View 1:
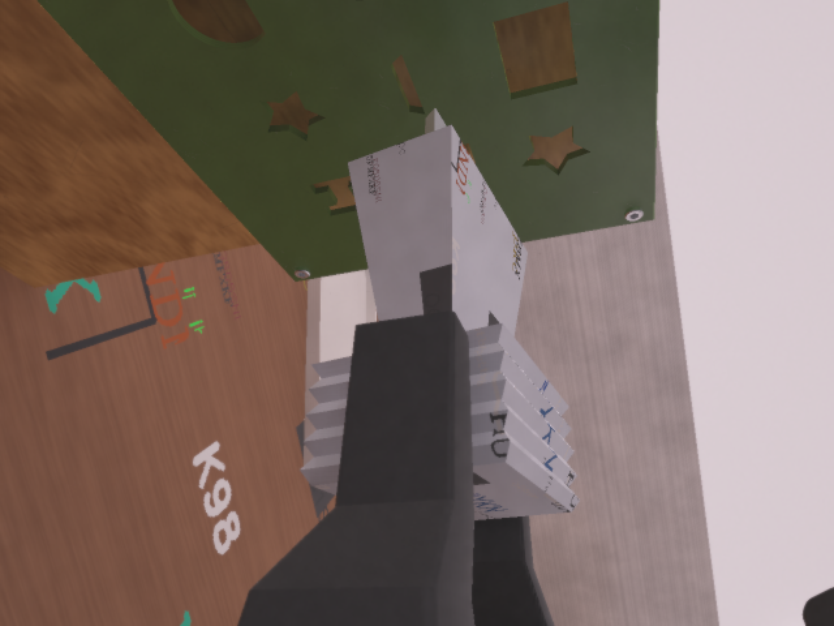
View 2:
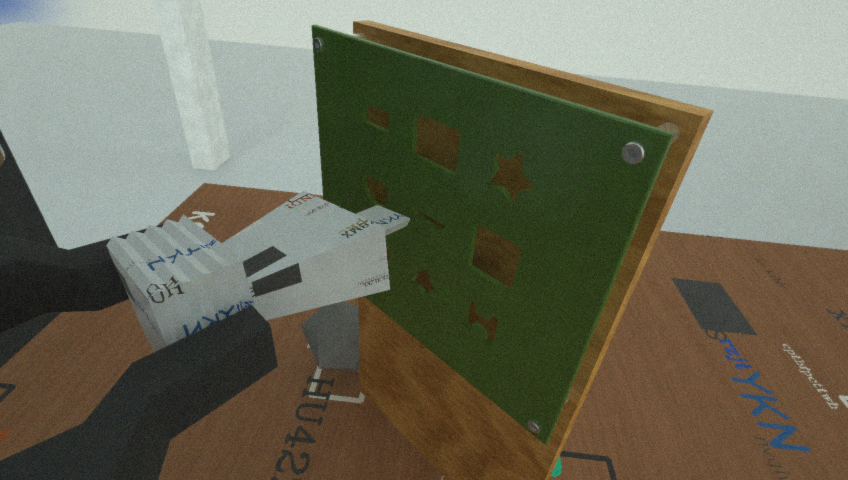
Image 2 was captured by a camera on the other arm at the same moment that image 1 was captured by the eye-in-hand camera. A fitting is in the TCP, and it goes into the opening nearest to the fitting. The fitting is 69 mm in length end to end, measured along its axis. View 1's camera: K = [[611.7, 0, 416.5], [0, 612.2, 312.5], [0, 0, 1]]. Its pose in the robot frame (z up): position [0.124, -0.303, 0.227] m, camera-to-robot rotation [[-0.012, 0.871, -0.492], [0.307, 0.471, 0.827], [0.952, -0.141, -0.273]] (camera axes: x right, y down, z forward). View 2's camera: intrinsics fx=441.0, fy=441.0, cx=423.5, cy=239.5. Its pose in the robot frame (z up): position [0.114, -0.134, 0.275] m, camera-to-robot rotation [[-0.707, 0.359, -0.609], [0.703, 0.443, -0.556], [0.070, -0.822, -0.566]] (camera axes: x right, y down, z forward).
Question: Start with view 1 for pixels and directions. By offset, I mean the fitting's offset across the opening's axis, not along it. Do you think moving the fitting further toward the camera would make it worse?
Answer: Yes
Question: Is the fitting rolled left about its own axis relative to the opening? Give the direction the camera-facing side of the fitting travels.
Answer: Yes
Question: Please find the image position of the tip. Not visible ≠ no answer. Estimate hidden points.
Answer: (445, 136)
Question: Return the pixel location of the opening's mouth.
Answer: (407, 87)
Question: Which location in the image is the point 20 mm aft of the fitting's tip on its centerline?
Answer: (446, 218)
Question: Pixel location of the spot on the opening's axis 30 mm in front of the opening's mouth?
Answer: (403, 199)
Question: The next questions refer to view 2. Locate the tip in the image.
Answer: (394, 215)
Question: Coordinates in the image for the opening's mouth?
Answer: (427, 219)
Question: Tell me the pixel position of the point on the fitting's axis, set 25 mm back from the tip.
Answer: (325, 245)
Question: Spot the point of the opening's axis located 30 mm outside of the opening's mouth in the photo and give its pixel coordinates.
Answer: (356, 253)
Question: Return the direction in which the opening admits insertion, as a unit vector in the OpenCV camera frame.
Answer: [0.71, -0.36, 0.61]
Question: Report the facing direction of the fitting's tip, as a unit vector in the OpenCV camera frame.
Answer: [0.71, -0.36, 0.61]
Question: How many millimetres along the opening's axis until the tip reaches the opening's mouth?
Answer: 15.9 mm
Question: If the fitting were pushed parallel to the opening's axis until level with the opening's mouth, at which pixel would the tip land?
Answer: (430, 199)
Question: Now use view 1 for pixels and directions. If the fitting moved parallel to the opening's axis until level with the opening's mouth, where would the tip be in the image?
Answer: (444, 80)
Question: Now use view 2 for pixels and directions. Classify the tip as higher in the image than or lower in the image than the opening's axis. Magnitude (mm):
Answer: Higher, 5.7 mm
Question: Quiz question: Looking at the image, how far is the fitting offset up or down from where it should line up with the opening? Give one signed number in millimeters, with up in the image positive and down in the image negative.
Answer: +5.7 mm
